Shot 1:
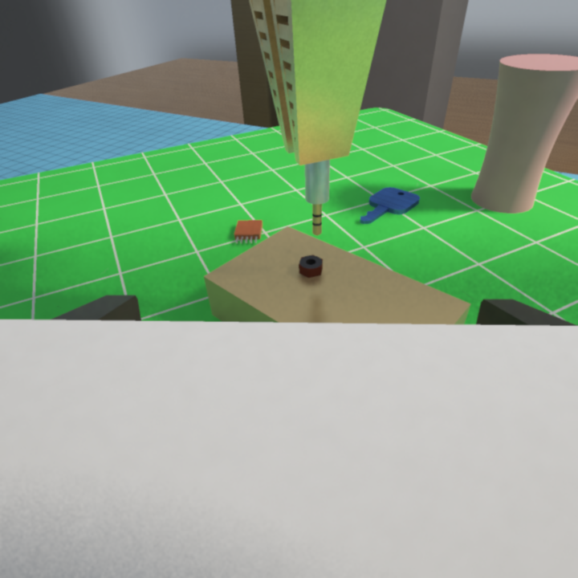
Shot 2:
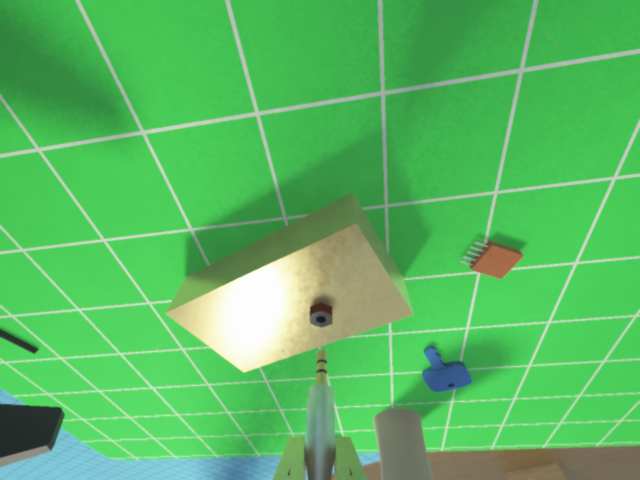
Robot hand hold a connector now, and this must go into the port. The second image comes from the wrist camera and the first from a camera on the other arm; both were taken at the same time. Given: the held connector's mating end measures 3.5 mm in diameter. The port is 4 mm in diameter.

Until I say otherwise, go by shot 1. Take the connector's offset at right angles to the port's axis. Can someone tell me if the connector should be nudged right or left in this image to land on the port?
It should be nudged left.
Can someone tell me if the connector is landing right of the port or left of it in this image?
It's landing right of it.
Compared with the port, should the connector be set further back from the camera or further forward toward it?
Further forward
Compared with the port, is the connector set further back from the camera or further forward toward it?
Further back
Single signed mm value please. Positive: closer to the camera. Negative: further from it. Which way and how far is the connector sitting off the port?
-1.5
